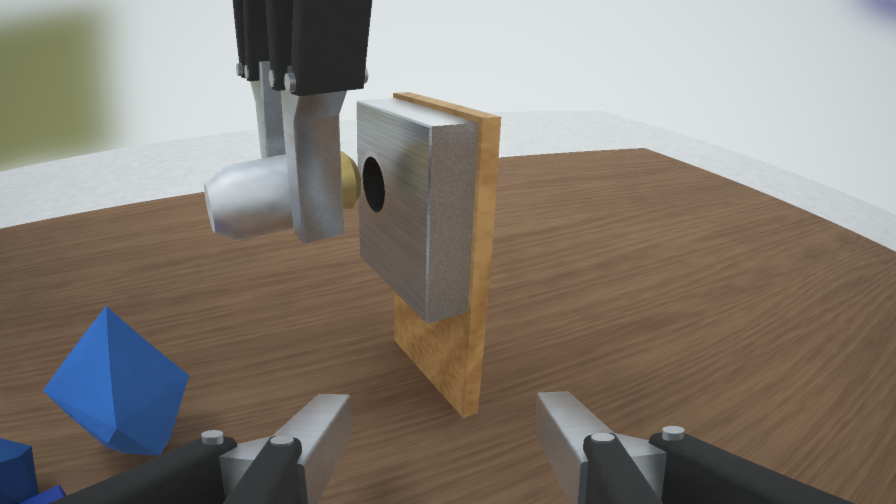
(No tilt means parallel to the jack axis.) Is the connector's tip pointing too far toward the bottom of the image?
No
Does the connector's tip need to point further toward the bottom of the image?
Yes
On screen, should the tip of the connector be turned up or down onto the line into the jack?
down
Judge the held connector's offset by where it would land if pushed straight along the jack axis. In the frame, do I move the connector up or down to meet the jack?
down
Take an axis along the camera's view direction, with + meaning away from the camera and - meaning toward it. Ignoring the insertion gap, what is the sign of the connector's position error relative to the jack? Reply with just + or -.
-
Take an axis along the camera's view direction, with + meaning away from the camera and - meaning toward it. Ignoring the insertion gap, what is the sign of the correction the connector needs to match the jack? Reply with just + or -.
+
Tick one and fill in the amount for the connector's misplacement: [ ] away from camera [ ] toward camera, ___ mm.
Toward camera, 4.6 mm
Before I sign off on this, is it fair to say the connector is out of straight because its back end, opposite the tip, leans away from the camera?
No
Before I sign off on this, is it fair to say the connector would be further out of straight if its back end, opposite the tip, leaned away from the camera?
No
